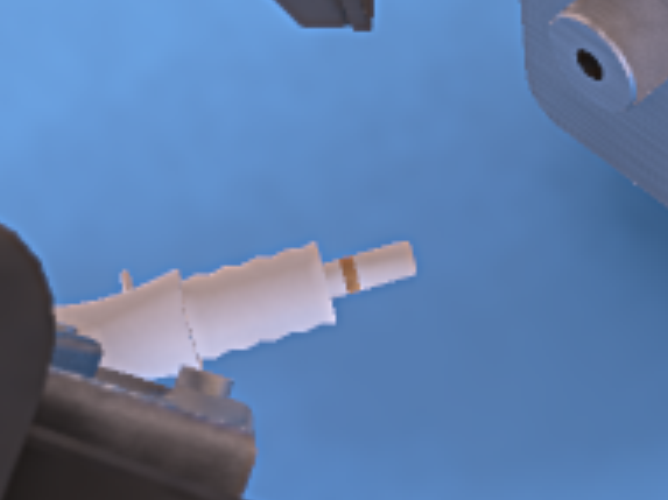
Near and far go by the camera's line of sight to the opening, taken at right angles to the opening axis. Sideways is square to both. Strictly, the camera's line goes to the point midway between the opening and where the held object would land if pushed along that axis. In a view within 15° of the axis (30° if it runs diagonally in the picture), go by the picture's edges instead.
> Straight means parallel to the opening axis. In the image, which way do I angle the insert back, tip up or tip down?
Tip up
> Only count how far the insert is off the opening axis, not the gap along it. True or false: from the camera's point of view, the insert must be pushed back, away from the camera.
False
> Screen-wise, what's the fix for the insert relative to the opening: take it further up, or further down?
Take it further up on the screen.
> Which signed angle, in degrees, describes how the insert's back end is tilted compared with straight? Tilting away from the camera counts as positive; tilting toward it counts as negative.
+14°
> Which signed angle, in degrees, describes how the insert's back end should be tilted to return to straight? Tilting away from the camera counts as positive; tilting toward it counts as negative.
-14°
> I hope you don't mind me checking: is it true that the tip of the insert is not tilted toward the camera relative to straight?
No
